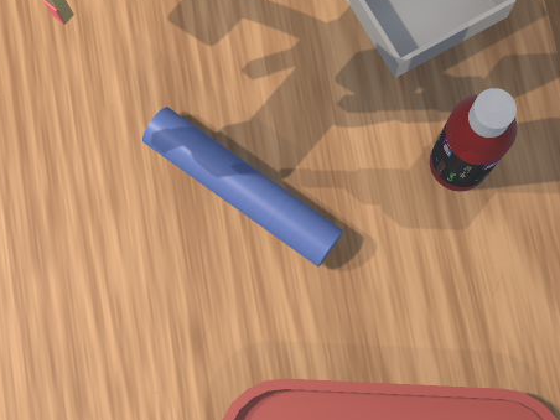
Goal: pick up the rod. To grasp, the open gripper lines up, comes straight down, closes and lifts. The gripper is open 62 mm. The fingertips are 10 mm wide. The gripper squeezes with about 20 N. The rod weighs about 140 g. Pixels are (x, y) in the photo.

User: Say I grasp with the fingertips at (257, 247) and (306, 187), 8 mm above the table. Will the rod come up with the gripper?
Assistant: Yes.
